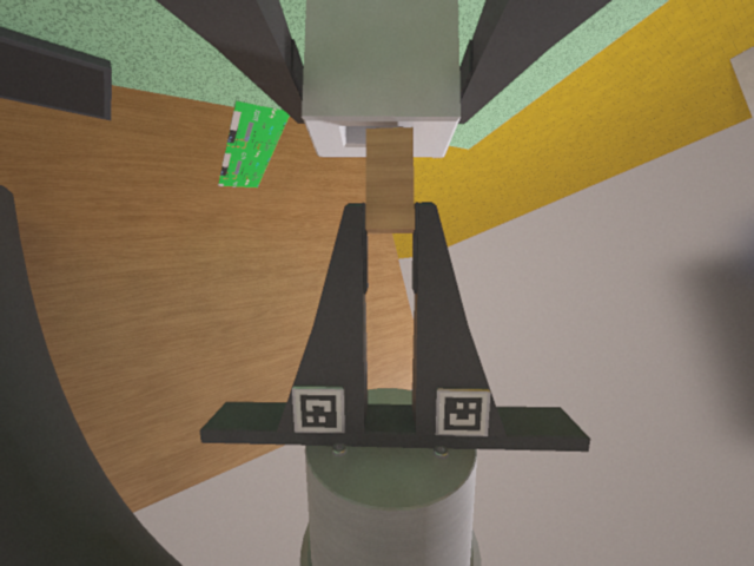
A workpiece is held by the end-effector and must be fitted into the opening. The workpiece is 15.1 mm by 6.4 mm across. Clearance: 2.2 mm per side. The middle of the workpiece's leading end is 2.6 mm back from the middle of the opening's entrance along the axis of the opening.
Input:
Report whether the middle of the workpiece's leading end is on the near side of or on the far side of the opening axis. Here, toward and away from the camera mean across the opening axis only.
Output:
near side
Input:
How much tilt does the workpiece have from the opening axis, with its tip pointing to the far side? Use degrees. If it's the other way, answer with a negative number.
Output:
-1.8
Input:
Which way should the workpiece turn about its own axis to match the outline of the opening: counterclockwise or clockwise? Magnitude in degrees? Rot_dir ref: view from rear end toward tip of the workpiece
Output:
2.3° clockwise
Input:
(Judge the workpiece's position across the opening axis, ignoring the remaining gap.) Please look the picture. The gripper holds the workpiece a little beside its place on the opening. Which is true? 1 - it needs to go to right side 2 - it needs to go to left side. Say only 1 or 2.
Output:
2
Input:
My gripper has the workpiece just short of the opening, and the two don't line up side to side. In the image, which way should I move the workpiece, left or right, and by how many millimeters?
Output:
Left, 6 mm
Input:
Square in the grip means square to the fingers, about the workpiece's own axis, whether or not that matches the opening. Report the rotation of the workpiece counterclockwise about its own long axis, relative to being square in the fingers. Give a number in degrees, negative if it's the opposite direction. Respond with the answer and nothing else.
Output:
0.4
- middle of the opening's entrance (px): [371, 137]
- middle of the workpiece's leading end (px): [389, 133]
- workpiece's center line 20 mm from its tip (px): [389, 193]
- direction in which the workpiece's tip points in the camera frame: [-0.01, -1.00, 0.06]
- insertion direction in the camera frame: [0.01, -1.00, 0.09]
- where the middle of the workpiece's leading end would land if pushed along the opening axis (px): [389, 125]
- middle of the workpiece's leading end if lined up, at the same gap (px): [371, 144]
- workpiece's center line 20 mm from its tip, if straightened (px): [389, 192]
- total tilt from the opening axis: 2.0°
